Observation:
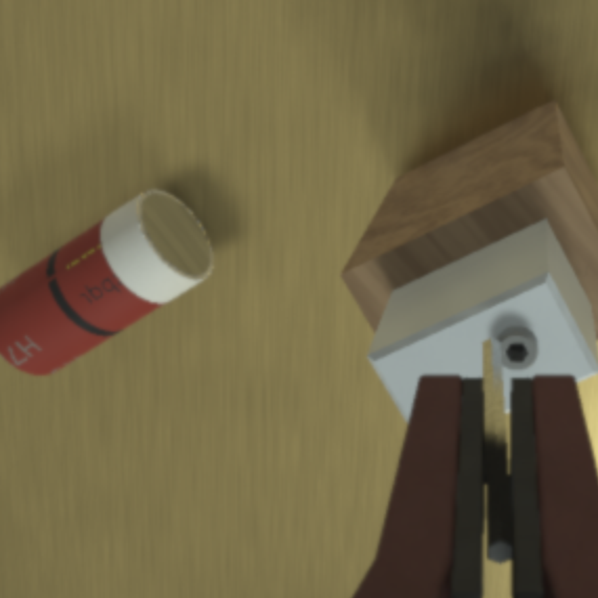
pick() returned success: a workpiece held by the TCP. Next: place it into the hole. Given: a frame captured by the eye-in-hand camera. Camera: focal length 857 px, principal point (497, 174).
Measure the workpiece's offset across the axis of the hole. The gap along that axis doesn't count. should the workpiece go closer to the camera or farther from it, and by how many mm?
farther from the camera, 3.2 mm
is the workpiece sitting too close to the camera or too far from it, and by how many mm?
too close to the camera, 3.2 mm
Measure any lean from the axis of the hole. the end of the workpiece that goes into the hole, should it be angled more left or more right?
right
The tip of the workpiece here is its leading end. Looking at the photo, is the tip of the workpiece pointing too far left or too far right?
It's pointing too far left.
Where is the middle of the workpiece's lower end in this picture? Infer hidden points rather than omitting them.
(491, 346)
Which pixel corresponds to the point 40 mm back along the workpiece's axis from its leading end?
(499, 540)
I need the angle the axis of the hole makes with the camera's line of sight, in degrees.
27.0 degrees
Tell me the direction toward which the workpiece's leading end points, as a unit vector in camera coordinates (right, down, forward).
[-0.03, -0.28, 0.96]
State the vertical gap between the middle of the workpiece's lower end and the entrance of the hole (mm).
5.0 mm
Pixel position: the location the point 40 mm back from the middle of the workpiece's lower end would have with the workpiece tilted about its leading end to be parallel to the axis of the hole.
(472, 533)
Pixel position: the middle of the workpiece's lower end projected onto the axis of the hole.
(516, 368)
